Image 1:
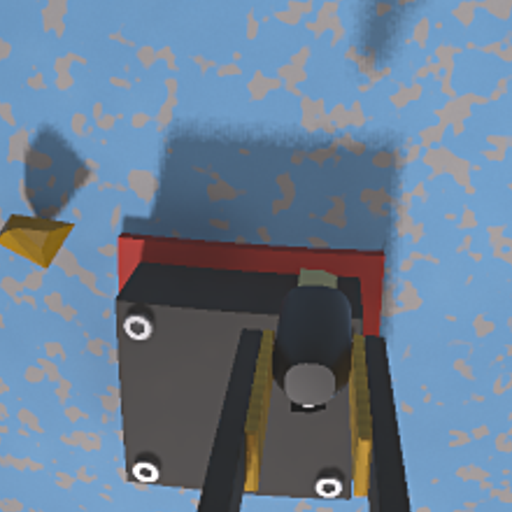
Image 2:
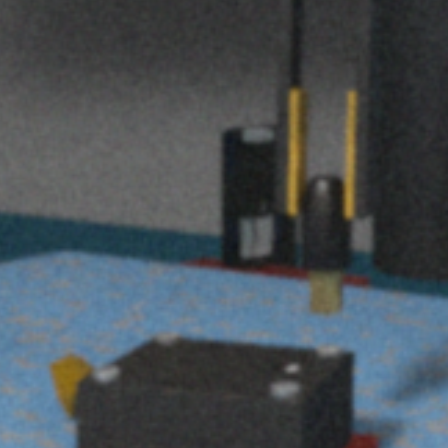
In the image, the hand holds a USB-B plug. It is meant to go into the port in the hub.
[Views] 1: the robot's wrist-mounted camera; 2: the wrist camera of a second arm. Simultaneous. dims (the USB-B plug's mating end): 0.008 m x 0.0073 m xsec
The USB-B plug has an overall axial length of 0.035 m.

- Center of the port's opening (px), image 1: (308, 397)
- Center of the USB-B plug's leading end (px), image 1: (318, 287)
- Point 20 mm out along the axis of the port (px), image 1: (306, 447)
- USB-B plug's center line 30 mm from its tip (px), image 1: (311, 367)
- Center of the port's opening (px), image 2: (291, 366)
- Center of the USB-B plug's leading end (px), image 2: (327, 310)
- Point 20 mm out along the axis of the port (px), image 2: (293, 285)
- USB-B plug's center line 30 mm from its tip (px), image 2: (326, 198)
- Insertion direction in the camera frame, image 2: [-0.02, 0.98, 0.19]
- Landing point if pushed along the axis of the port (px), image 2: (326, 339)
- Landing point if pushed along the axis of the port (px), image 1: (318, 272)
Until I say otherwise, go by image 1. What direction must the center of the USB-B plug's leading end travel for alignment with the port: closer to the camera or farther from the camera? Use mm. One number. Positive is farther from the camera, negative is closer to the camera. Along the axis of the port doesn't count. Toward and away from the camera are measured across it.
31
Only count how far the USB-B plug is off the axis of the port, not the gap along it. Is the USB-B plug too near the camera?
Yes
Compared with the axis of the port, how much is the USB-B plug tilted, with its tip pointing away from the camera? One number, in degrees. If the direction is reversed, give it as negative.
-4
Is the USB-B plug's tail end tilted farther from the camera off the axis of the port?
Yes
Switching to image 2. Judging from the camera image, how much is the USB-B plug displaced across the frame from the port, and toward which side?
9 mm toward the right
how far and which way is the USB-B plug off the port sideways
9 mm right
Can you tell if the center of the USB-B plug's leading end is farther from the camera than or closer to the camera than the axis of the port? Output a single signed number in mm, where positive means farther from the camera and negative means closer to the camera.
30
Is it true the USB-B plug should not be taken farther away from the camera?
Yes
